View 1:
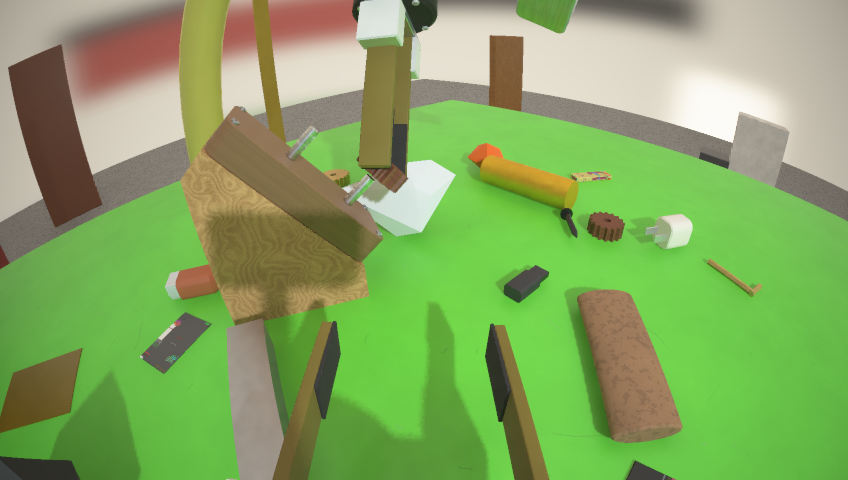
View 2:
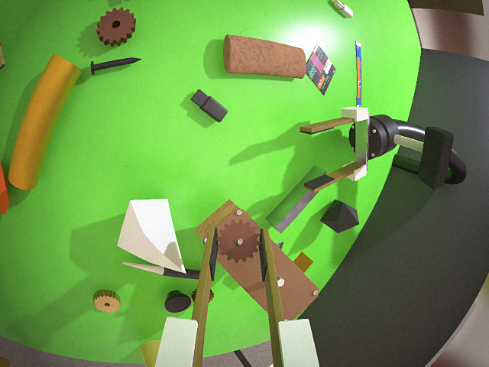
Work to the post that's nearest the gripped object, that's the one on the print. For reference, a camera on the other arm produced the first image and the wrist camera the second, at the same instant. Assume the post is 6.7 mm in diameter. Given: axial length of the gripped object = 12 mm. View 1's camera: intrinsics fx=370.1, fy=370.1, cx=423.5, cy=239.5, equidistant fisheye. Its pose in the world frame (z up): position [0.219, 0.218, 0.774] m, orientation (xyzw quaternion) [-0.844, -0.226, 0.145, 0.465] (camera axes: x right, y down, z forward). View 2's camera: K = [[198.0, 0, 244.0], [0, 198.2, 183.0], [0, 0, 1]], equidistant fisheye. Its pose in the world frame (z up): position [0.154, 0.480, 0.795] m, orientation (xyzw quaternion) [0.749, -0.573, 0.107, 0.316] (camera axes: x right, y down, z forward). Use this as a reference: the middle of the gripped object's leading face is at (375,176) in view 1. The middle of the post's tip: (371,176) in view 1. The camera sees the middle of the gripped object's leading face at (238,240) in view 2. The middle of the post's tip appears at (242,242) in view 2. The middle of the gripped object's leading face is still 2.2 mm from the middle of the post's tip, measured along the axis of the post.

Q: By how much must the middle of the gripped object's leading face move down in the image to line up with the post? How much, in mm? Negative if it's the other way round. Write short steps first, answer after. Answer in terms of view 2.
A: Leading end at (238,240), post at (242,242)
Gap along the axis ≈ 2.2 mm
Pushed straight on, it lands at (238,240)
Its miss has a component of 1.1 px up in the image
Scale that way ≈ 1.21 px/mm
Offset = 1.1 / 1.21 = 0.9 mm
Answer: 0.9
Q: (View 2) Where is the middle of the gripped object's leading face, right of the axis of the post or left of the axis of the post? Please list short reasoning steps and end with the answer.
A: Leading end at (238,240), post at (242,242)
Gap along the axis ≈ 2.2 mm
Pushed straight on, it lands at (238,240)
Its miss has a component of 3.6 px left
Scale that way ≈ 1.23 px/mm
Offset = 3.6 / 1.23 = 2.9 mm
Answer: Left
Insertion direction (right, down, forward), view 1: [-0.70, 0.71, 0.12]
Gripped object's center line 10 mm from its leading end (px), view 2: (238,241)
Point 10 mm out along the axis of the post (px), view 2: (242,241)
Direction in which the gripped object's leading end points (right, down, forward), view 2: [-0.03, 0.27, 0.96]
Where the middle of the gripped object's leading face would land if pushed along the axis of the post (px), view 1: (373,178)
